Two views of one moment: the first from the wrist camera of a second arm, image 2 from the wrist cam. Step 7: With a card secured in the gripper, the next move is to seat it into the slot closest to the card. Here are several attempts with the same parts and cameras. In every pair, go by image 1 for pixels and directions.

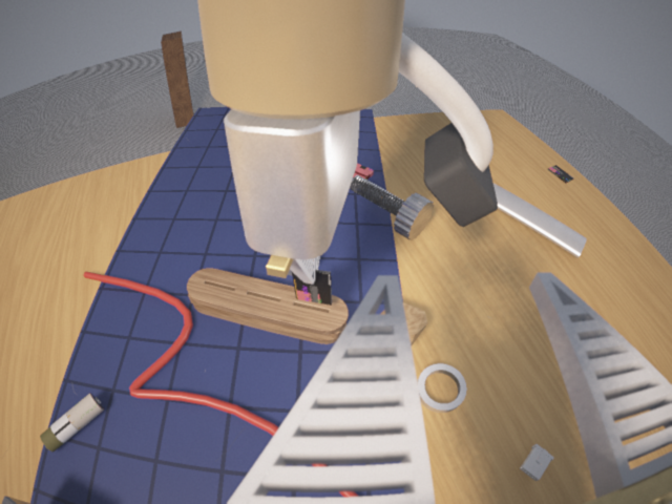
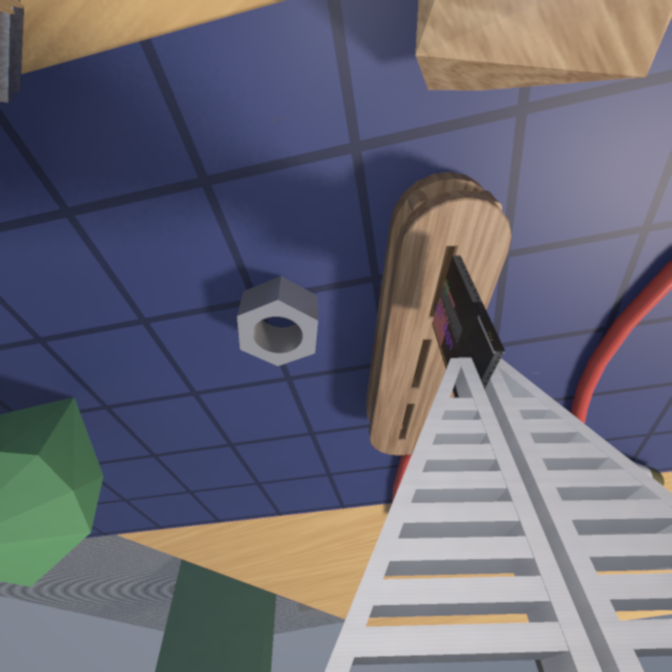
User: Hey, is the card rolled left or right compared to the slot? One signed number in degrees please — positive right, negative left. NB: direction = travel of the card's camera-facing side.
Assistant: 0
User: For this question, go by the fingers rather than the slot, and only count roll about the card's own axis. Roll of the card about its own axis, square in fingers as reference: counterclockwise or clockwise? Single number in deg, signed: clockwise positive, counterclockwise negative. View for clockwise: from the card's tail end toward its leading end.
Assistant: 0
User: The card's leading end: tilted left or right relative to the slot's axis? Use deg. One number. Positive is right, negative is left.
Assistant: 4
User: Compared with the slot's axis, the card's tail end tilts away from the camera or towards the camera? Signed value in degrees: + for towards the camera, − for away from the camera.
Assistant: 0
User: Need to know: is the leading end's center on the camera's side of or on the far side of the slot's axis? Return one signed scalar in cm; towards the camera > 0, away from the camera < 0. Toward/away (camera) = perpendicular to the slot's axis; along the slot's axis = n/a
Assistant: -0.04
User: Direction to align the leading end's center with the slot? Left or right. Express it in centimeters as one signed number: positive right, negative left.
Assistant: -0.20
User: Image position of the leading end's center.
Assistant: (314, 301)
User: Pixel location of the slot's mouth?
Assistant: (311, 306)

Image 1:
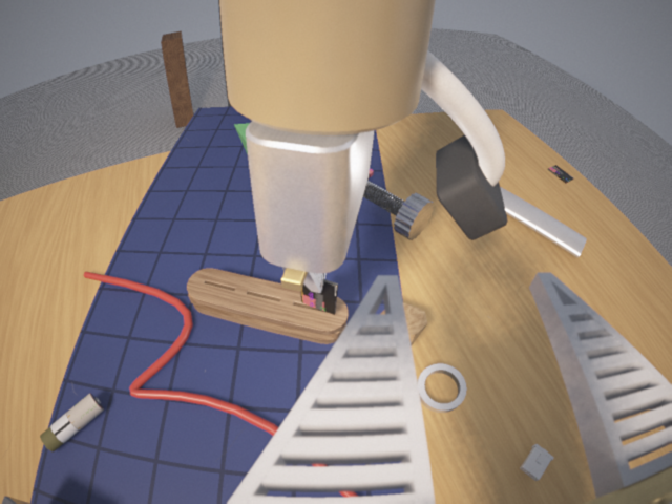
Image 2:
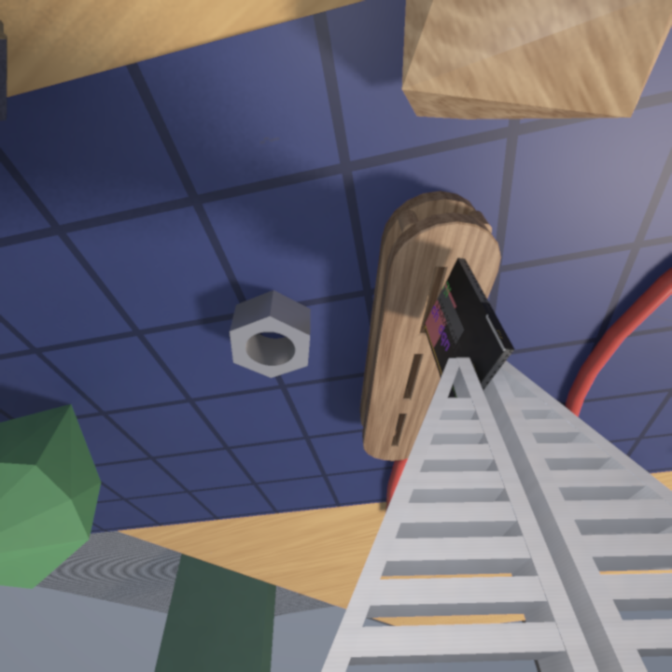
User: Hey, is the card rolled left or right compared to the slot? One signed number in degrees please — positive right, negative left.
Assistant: -10
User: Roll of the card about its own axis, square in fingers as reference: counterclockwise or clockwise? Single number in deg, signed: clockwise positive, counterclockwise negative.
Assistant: 10
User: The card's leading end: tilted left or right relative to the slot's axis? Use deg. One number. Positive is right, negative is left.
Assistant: 0
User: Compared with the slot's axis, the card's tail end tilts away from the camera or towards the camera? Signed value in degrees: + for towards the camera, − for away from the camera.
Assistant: 1
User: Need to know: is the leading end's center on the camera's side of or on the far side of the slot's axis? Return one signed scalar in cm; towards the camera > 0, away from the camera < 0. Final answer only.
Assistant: 0.26
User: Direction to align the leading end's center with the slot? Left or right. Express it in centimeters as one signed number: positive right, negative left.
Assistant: -0.49
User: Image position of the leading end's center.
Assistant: (318, 307)
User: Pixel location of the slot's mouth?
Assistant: (311, 306)
